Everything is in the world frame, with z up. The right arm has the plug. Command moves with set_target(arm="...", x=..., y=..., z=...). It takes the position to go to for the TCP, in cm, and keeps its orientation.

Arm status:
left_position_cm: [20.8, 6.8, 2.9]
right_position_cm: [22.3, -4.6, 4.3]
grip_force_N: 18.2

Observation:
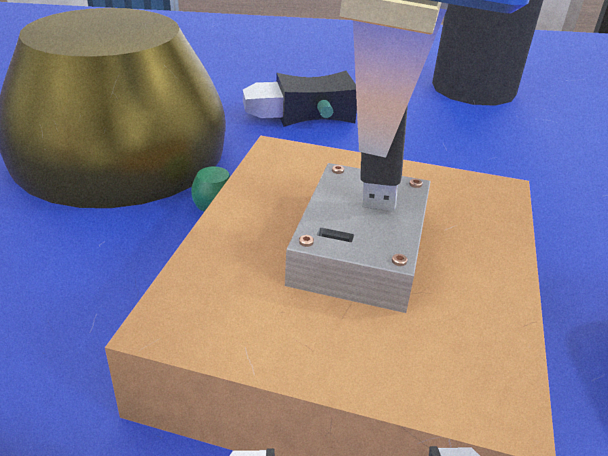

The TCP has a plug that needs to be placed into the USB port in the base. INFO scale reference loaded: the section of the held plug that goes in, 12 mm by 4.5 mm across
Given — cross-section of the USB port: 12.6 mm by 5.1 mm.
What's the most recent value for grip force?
18.2 N
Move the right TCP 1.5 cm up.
set_target(arm="right", x=22.3, y=-4.6, z=5.8)
